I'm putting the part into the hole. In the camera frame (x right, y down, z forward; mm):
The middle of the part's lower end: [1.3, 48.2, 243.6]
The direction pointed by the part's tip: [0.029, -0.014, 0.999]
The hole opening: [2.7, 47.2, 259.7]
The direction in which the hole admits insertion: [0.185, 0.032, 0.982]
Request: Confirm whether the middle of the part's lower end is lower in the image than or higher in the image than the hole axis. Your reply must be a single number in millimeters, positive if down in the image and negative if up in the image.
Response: 1.5

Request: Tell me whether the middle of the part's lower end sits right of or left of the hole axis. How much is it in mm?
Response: 1.6 mm right

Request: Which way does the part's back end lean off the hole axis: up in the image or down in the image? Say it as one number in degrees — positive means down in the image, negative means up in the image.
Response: 3

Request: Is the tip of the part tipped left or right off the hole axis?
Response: left
